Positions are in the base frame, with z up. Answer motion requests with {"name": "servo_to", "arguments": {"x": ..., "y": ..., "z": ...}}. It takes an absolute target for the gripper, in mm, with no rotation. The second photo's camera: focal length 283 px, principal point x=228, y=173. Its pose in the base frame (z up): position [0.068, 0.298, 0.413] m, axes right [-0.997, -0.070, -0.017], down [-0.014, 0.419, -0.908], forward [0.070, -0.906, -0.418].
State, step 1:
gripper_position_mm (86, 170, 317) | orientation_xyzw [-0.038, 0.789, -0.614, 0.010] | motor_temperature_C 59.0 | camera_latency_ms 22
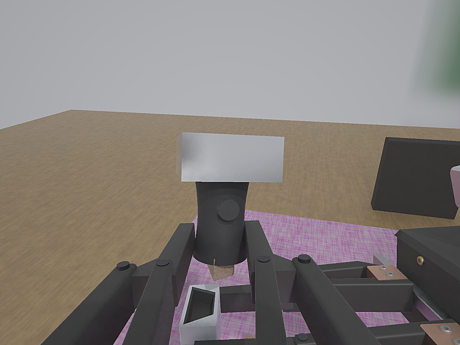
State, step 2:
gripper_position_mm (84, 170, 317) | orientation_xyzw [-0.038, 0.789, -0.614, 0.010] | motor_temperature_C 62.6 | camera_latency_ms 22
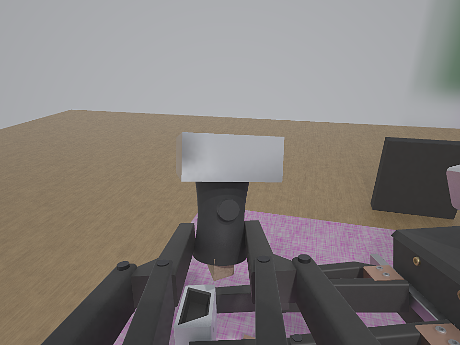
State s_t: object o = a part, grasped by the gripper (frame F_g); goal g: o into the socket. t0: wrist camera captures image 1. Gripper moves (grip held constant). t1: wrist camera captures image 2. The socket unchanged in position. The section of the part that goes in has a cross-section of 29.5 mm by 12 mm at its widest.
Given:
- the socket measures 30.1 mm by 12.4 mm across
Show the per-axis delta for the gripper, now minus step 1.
(-2, 0, 0)
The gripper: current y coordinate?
170 mm
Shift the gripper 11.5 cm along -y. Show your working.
Now at (84, 170, 317)
Move by (0, -115, 0)
x: 84 + 0 = 84
y: 170 - 115 = 55
z: 317 + 0 = 317
Answer: {"name": "servo_to", "arguments": {"x": 84, "y": 55, "z": 317}}
